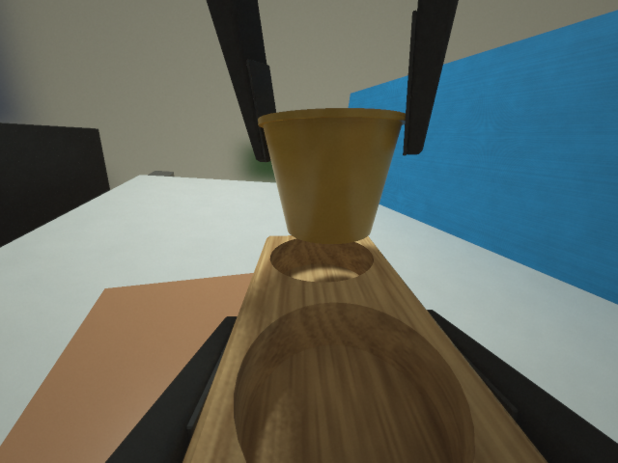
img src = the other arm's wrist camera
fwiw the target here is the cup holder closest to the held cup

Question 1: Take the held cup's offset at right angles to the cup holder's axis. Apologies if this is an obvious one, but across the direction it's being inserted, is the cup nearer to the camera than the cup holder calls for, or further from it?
further
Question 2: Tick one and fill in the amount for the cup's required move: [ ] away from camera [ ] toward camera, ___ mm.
Toward camera, 2.3 mm
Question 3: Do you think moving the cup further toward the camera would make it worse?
No
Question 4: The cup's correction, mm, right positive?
-3.0 mm
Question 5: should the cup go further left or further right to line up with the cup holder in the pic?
further left
